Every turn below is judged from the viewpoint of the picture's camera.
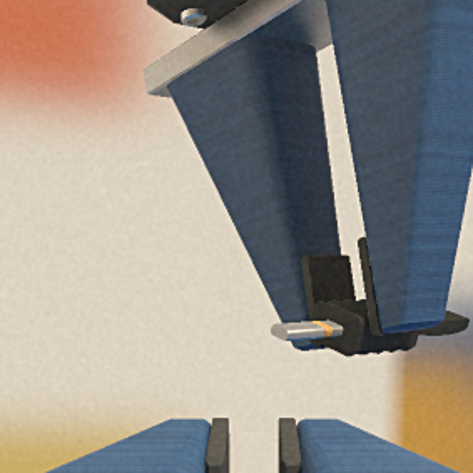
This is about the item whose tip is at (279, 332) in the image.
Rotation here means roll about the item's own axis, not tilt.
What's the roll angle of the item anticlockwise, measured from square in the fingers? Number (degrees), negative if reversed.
-27

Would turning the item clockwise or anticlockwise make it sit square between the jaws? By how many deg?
27 deg anticlockwise
